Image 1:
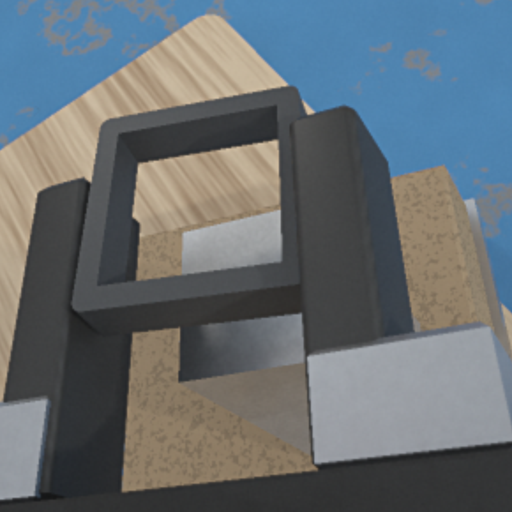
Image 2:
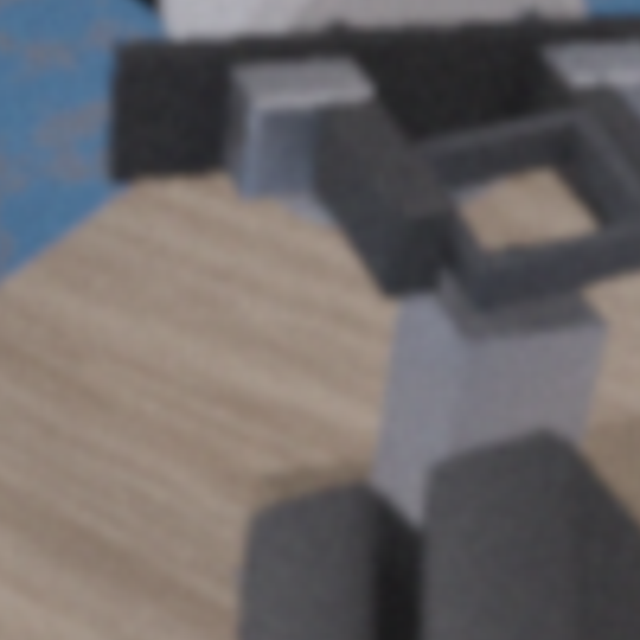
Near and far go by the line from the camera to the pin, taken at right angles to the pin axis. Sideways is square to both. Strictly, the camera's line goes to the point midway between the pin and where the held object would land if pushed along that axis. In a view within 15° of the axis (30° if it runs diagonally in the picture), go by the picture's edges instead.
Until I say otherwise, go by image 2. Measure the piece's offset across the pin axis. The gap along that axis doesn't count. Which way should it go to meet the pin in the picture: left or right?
Left

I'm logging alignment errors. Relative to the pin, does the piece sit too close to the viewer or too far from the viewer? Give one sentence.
It sits too close to the viewer.

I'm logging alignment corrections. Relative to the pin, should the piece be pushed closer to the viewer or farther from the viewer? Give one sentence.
It should be pushed farther from the viewer.

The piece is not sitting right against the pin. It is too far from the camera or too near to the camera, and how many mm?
Too near to the camera, by 4.4 mm.

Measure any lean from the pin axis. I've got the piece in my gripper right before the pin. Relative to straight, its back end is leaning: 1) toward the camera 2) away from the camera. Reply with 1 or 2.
1

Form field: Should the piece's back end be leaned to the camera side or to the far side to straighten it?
The back end should be leaned 8° to the far side.

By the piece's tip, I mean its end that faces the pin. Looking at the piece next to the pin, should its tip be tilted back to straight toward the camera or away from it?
Its tip should be tilted back toward the camera.

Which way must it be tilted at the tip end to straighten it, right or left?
left
